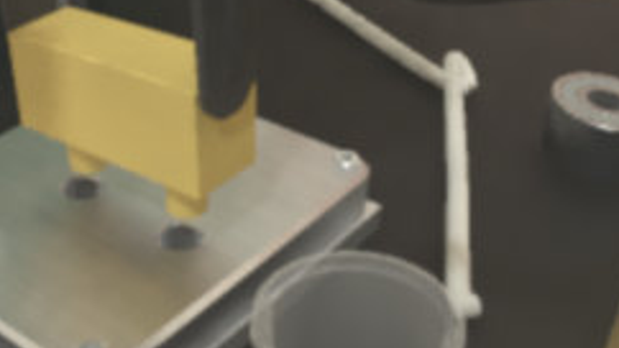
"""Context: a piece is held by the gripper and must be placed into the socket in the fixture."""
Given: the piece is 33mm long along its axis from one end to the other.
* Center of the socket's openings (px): (129, 210)
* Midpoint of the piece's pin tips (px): (136, 186)
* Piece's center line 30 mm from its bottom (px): (125, 57)
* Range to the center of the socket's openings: 19.7 cm
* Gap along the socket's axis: 0.005 m
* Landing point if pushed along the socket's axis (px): (137, 204)
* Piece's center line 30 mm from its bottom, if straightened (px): (127, 59)
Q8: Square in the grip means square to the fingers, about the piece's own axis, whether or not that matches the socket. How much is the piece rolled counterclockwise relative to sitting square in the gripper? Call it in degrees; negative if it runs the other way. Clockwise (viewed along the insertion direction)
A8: 0
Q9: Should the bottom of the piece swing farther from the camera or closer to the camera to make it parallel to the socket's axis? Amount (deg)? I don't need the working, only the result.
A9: Farther, 2°
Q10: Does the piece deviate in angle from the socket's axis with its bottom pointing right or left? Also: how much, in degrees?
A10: Right, 1°
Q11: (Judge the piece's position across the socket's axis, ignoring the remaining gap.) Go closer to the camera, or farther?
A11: Closer.
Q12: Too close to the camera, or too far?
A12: Too far.
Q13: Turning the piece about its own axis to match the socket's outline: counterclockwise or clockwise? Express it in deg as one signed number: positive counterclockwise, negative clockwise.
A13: 0
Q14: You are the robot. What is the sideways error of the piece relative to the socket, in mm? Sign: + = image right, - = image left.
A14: +2 mm
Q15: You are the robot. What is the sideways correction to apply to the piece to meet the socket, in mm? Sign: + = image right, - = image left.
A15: -2 mm
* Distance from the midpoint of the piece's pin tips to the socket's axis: 0.003 m
